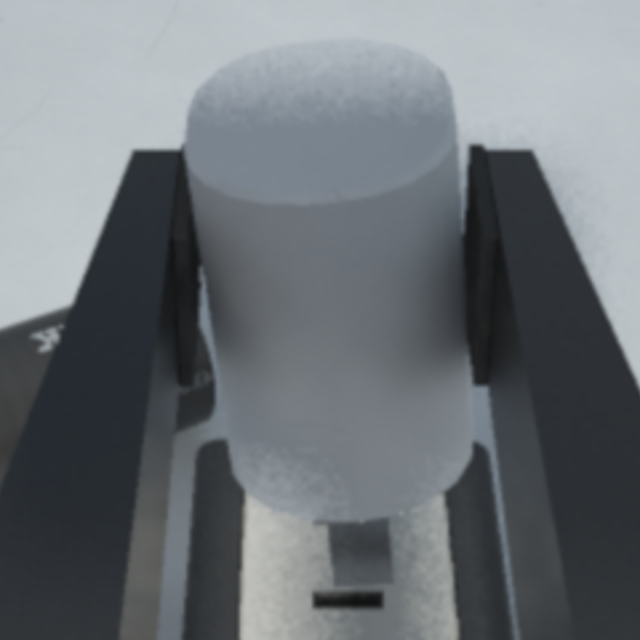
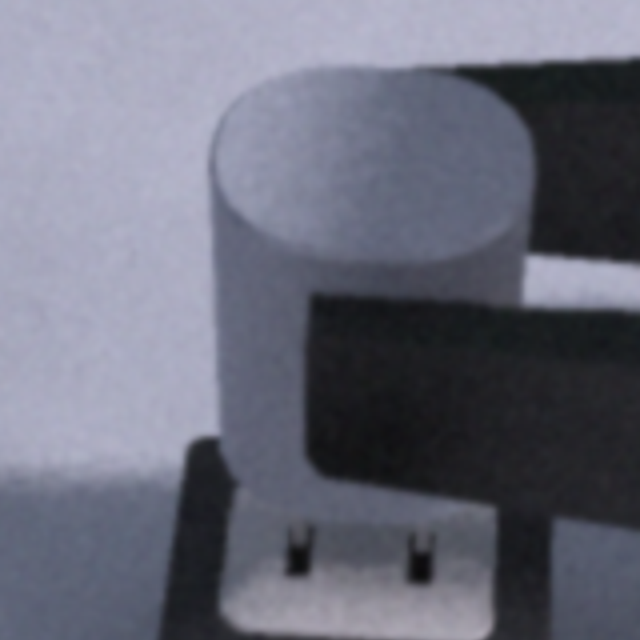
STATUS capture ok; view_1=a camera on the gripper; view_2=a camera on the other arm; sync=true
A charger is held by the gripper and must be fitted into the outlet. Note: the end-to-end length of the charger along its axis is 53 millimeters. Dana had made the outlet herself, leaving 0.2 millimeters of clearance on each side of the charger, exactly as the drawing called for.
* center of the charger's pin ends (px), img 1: (362,539)
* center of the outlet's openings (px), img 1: (346,556)
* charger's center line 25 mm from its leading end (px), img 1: (343,356)
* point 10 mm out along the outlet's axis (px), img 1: (347,487)
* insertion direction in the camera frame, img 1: [0.00, 0.84, 0.54]
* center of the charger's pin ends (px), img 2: (362,527)
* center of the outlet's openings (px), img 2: (360,555)
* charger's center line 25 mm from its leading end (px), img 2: (366,368)
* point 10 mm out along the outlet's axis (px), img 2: (362,488)
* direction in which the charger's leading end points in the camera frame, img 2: [0.00, 0.63, 0.77]
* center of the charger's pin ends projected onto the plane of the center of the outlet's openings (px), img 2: (361,543)
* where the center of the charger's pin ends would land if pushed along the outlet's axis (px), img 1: (361,556)

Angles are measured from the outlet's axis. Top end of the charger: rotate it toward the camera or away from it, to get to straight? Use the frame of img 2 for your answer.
Away

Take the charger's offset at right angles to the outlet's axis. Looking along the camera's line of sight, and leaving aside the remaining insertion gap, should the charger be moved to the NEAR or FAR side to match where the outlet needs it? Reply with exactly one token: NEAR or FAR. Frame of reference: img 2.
NEAR

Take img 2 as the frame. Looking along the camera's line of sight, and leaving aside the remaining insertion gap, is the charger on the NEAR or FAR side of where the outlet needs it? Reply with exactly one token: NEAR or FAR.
FAR

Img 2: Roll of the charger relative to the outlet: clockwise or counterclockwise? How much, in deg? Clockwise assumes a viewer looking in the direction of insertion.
0°
